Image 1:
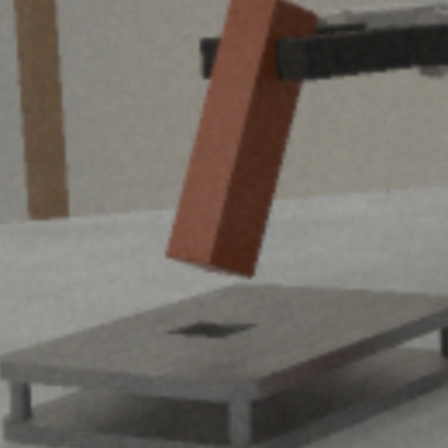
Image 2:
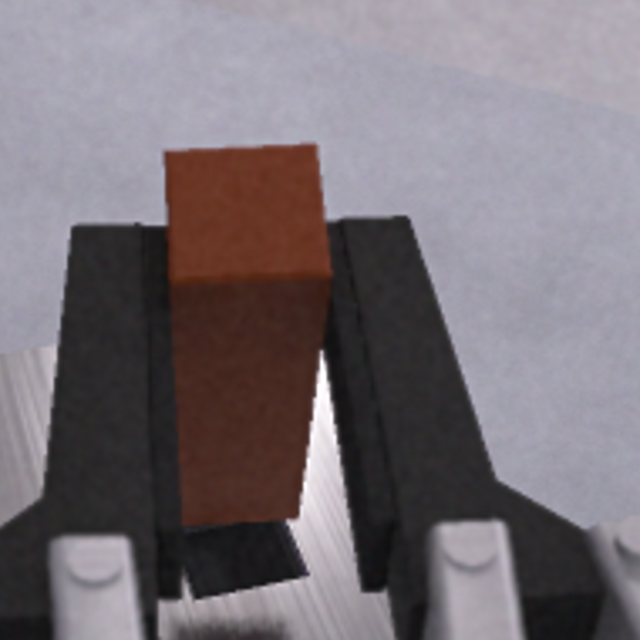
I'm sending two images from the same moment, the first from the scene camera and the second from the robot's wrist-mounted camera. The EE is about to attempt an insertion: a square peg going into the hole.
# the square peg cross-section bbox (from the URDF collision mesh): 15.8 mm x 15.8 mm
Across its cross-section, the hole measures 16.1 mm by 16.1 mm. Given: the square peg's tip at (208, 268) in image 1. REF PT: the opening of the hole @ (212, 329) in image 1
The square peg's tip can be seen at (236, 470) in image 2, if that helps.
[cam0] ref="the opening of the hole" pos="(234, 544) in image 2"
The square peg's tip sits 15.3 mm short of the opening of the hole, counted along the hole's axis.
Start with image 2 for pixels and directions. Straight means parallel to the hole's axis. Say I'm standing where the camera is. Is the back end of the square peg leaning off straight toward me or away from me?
Toward
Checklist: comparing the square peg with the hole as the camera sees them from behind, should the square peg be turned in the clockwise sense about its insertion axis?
No
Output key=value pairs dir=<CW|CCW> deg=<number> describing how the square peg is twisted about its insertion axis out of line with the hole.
dir=CW deg=13
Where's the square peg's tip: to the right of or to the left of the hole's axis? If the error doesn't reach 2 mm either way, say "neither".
neither
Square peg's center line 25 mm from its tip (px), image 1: (233, 170)
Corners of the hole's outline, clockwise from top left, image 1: (167, 333), (203, 321), (257, 325), (221, 337)
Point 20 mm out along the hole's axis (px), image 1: (208, 249)
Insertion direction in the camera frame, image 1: [0.05, 0.99, 0.16]
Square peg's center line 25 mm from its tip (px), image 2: (239, 393)
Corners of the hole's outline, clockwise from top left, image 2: (166, 516), (271, 495), (305, 573), (195, 596)
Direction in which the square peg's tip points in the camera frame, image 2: [0.03, 0.51, 0.86]
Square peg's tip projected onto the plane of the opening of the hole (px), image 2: (234, 544)
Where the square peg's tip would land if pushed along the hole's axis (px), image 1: (212, 329)
